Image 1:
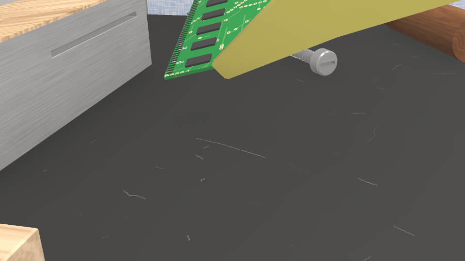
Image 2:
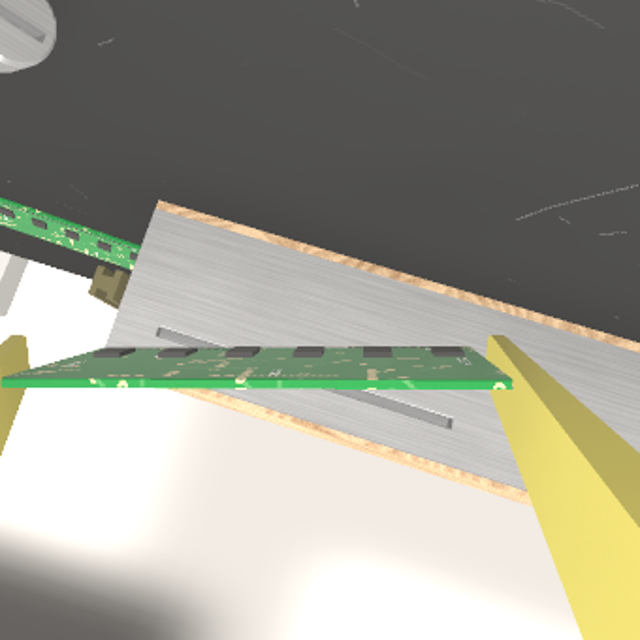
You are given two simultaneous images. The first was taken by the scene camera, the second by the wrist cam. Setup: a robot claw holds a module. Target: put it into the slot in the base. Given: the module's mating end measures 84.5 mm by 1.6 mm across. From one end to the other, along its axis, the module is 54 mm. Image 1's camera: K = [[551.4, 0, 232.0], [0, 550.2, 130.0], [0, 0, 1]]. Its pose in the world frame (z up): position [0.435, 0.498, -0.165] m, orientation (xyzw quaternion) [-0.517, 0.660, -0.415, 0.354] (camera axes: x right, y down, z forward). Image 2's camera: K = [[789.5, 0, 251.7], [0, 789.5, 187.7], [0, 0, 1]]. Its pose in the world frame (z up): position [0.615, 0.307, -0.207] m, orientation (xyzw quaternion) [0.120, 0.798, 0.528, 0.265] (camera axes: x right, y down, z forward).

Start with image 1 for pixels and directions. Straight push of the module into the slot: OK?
No. Swing the module's back end 15 degrees down in the image, pivoting on its leading end. Twist it 17 degrees clockwise, as seen from its back end. Move the module 2.0 mm down in the image and 7.0 mm closer to the camera. Then push it straight in.
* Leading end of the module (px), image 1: (182, 30)
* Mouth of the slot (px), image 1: (99, 31)
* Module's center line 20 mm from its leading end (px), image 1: (220, 20)
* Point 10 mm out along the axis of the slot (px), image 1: (117, 32)
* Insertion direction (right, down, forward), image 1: [-0.96, -0.08, 0.28]
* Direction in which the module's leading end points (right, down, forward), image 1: [-0.93, 0.17, 0.31]
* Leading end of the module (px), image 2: (280, 350)
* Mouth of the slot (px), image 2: (301, 376)
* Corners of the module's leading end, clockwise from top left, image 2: (111, 347), (460, 346), (461, 353), (111, 354)
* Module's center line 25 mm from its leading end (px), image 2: (266, 363)
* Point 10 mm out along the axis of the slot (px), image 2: (303, 372)
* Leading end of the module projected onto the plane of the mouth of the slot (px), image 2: (276, 369)
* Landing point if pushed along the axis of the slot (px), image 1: (106, 27)
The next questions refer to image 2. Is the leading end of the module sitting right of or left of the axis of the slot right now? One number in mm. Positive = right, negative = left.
-7.1
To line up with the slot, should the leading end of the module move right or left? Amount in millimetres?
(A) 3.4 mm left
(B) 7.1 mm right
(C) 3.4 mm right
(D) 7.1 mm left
B
